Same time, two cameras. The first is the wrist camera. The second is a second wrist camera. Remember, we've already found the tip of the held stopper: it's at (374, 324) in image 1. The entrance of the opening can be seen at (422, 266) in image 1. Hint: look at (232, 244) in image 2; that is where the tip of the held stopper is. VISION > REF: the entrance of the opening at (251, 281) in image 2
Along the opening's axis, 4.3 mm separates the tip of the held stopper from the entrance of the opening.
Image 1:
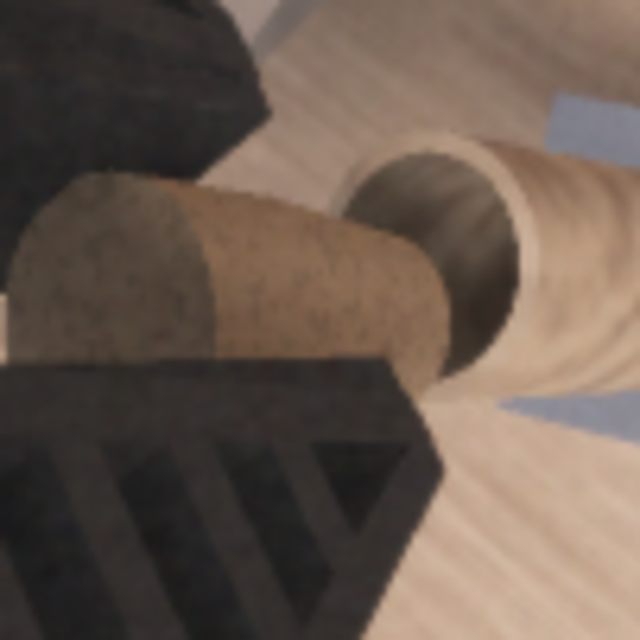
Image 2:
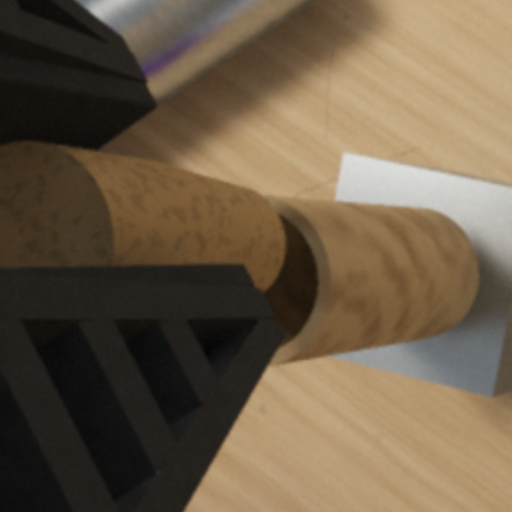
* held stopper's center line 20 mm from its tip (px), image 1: (165, 322)
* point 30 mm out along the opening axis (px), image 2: (8, 293)
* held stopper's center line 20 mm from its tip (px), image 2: (75, 243)
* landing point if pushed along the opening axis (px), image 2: (258, 244)
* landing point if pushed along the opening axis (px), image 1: (411, 324)
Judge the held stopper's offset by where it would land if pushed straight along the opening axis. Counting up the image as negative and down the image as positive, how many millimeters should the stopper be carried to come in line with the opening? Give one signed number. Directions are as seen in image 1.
-3.6 mm
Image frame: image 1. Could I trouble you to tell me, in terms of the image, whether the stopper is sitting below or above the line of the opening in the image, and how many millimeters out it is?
Below, 3.6 mm
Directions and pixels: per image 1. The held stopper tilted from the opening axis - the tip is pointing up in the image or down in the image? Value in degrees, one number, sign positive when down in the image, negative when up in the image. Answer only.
0
